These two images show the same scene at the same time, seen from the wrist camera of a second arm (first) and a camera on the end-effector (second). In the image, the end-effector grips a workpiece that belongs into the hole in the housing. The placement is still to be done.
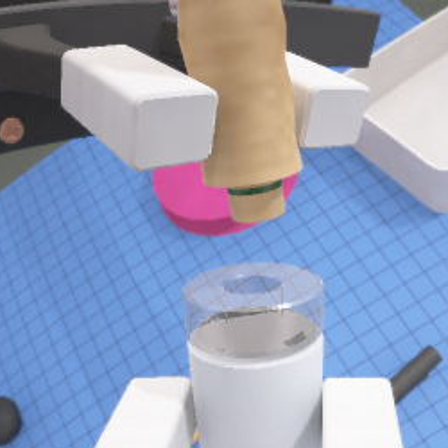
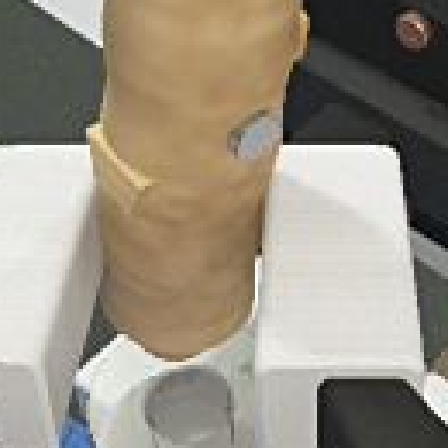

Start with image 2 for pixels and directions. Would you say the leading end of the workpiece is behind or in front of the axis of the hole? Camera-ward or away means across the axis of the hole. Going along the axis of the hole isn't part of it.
behind

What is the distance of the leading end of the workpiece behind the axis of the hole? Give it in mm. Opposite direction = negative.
1.4

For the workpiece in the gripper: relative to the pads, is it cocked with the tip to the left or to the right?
left

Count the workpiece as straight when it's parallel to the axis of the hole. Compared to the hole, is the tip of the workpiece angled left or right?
Left.

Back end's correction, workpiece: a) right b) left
b

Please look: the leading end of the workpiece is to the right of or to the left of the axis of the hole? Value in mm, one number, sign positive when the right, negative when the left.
-0.2

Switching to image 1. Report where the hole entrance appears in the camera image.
(252, 282)

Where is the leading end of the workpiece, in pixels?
(258, 214)

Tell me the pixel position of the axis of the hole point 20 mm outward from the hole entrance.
(247, 136)

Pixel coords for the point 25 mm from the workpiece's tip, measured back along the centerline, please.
(231, 23)

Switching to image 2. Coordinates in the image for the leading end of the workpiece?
(174, 329)

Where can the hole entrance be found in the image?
(188, 403)

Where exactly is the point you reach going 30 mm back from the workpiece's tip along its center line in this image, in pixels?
(197, 64)

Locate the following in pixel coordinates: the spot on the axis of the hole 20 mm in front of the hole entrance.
(167, 266)

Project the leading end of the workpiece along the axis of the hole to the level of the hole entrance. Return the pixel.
(183, 391)

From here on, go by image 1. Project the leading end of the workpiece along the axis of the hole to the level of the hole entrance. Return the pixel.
(261, 284)

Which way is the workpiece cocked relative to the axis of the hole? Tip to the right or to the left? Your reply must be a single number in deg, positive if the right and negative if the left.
7

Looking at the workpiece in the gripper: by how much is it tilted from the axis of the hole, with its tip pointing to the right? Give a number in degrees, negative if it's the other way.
7

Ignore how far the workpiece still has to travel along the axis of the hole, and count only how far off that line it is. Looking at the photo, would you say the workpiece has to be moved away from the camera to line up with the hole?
Yes

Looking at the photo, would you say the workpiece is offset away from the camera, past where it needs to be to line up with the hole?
No
